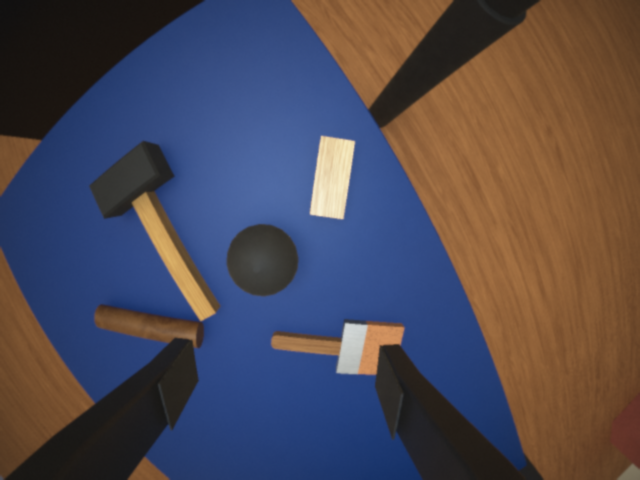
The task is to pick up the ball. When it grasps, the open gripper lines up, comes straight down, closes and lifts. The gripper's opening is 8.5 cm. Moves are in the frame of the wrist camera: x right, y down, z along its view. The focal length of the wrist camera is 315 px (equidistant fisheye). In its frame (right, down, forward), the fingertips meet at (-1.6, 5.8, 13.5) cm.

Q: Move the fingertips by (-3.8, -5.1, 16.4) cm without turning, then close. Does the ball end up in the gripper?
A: Yes
